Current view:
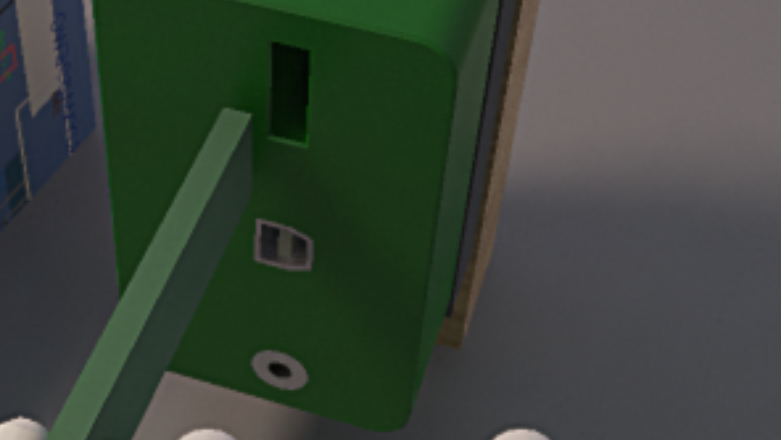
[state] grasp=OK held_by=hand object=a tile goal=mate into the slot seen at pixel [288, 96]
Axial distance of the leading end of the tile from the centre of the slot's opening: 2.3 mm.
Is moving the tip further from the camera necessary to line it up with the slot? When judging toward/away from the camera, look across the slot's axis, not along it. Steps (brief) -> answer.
Tip at (238, 151), slot at (288, 96)
Gap along the axis ≈ 2.3 mm
Pushed straight in, it lands at (243, 141)
Its miss has a component of 60.4 px further from the camera
Scale that way ≈ 4.71 px/mm
Offset = 60.4 / 4.71 = 12.8 mm
=> no
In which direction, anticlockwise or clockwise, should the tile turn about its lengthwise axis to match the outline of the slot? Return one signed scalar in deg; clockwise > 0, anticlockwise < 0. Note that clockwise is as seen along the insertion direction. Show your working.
Across its tip, its midline runs from (224, 147) to (252, 154)
Matched to the slot, that would run from (224, 147) to (252, 154)
So it's rolled about 0°
=> 0
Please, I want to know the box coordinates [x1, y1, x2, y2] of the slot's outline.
[269, 43, 309, 146]
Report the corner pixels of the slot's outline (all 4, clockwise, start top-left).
(271, 43), (309, 52), (305, 146), (269, 137)
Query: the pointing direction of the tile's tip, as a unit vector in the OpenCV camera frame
[0.34, -0.69, 0.64]
